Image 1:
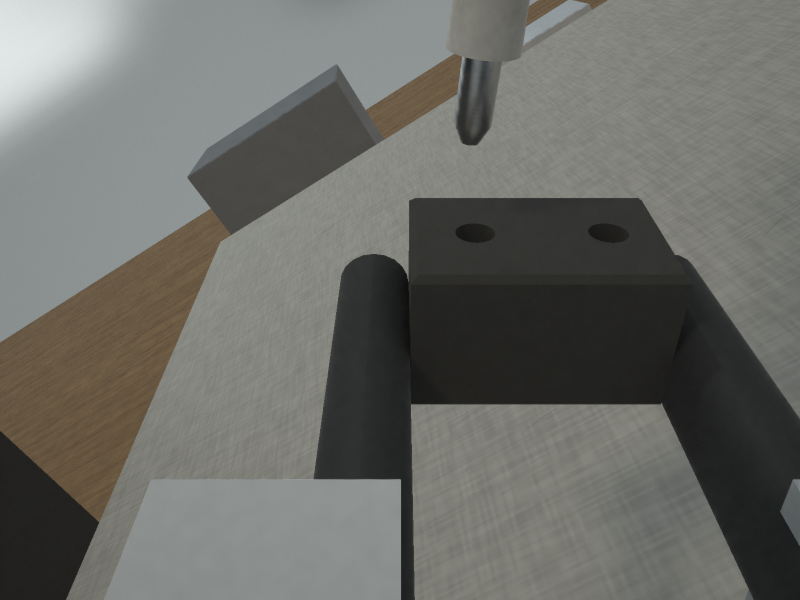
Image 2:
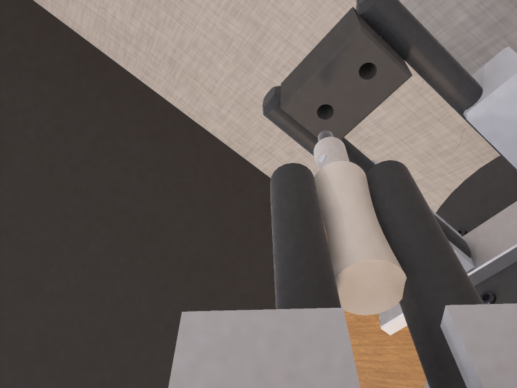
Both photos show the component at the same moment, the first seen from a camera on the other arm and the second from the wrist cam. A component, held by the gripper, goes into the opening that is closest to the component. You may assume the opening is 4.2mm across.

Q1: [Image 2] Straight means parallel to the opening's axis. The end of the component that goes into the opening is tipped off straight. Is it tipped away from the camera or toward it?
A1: away
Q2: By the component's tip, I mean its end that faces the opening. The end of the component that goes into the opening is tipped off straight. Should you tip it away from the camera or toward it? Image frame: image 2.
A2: toward
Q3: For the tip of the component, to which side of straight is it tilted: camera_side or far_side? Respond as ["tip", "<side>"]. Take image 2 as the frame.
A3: ["tip", "far_side"]
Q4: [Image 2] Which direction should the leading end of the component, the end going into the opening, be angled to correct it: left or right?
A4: right
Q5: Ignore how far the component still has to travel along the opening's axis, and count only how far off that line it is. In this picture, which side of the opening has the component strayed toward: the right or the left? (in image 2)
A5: It has strayed toward the left.
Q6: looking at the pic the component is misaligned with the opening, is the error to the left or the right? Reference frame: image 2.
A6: to the left
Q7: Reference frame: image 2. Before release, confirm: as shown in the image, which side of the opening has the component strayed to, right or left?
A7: Left
